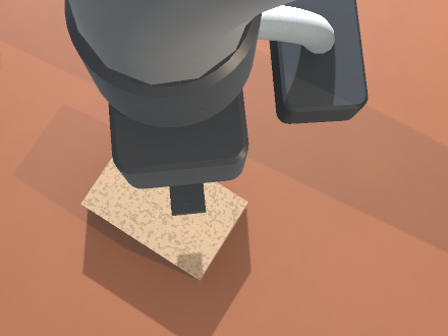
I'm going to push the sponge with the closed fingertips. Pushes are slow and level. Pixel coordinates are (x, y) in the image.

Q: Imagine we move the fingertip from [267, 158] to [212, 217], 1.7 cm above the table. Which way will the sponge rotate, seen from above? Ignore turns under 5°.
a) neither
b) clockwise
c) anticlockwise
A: b
